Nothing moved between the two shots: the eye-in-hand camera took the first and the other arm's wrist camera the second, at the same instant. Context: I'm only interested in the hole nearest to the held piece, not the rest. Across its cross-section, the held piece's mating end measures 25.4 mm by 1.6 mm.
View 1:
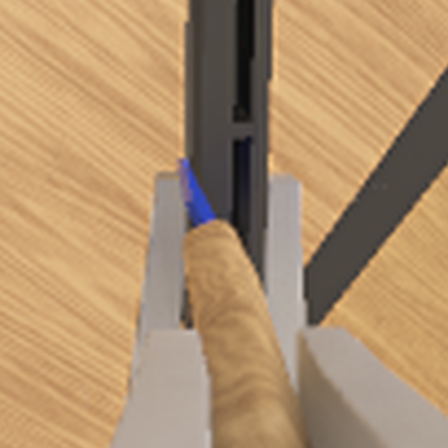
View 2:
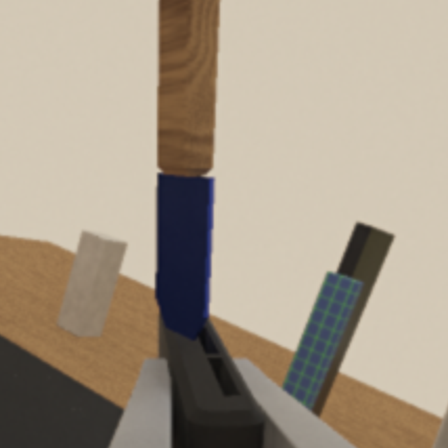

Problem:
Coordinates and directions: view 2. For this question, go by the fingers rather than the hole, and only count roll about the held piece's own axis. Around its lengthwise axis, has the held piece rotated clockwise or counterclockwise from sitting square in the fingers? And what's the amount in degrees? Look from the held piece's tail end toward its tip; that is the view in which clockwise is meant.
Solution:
Counterclockwise, 28°

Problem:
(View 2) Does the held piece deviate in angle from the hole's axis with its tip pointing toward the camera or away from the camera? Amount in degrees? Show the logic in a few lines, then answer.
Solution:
If it were straight, the held piece would be seen about 75° from end-on
It's seen about 73° from end-on
Its tail end leans 75 - 73 = 2° toward the camera, so its tip points away from the camera
Answer: Away, 2°

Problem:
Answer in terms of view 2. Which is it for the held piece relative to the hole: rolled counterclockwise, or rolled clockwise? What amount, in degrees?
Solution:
Counterclockwise, 28°

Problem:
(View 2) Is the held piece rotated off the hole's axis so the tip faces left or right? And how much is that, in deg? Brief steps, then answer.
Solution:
Tip at (179, 333)
50 mm back along its center line: (184, 148)
If it were straight, that would be at (184, 148)
The difference has a component of 0.6 px right
At about 3.85 px/mm, that's 0.6 / 3.85 = 0.2 mm
Its tail end leans asin(0.2 / 50) = 0° that way
Answer: 0°
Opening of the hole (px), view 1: (240, 201)
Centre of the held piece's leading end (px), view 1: (206, 203)
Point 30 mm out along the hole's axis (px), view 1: (254, 236)
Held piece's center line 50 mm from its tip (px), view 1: (222, 273)
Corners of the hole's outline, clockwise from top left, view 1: (233, 137), (251, 137), (248, 264), (230, 264)
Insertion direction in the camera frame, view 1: [0.02, -0.31, 0.95]
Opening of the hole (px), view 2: (205, 339)
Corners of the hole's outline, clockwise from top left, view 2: (193, 327), (206, 327), (220, 354), (205, 354)
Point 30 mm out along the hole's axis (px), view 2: (209, 233)
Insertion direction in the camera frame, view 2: [0.00, 0.95, 0.32]
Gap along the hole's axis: 1.8 mm
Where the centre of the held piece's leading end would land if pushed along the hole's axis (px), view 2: (179, 339)
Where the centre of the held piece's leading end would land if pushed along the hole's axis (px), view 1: (205, 201)
